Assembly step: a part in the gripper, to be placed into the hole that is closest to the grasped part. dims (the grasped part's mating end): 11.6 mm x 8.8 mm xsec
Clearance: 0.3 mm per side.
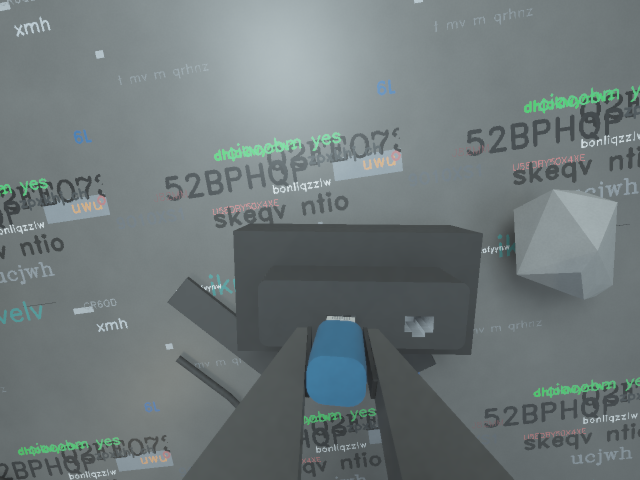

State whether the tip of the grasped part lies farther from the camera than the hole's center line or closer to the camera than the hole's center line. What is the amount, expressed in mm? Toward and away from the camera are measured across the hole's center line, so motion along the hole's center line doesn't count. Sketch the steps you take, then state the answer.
Tip at (340, 324), hole at (340, 323)
Gap along the axis ≈ 1.0 mm
Pushed straight in, it lands at (340, 323)
Its miss has a component of 0.1 px closer to the camera
Scale that way ≈ 2.21 px/mm
Offset = 0.1 / 2.21 = 0.0 mm
Final answer: 0.0 mm
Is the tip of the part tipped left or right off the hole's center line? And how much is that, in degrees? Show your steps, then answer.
Tip at (340, 324)
30 mm back along its center line: (338, 357)
If it were straight, that would be at (347, 366)
The difference has a component of 8.1 px left
At about 3.12 px/mm, that's 8.1 / 3.12 = 2.6 mm
Its tail end leans asin(2.6 / 30) = 5° that way, so its tip points right
Final answer: 5 deg right
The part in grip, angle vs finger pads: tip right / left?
right
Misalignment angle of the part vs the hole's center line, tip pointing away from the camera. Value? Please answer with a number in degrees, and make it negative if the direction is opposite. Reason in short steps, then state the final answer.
If it were straight, the part would be seen about 26° from end-on
It's seen about 20° from end-on
Its tail end leans 26 - 20 = 6° closer to the camera, so its tip points farther from the camera
Final answer: 6
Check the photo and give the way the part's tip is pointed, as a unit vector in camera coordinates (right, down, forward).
[0.12, -0.06, 0.99]
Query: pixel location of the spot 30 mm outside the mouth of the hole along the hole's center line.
(347, 364)
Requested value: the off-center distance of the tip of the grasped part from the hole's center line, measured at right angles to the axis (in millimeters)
0.0
